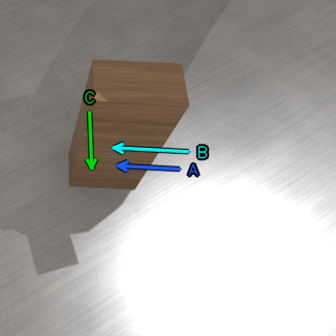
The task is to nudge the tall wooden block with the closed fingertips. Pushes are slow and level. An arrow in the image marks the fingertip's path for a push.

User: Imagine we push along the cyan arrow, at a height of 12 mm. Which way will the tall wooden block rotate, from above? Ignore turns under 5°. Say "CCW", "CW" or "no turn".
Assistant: CCW
